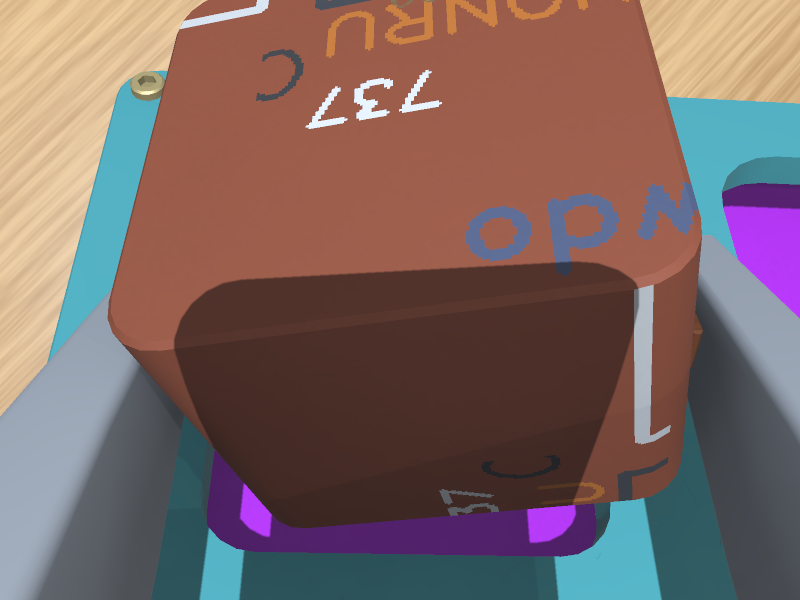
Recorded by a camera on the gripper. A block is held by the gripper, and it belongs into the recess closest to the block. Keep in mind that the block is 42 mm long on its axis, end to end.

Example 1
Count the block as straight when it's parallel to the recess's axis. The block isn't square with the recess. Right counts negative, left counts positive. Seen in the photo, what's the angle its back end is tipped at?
17°
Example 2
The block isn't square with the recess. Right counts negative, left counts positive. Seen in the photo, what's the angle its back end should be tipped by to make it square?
-17°
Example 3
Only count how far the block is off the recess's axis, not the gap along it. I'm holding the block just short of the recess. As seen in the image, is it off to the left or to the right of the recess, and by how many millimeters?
To the right, 6.2 mm
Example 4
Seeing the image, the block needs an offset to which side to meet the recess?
The left
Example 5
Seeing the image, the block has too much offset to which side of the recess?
The right
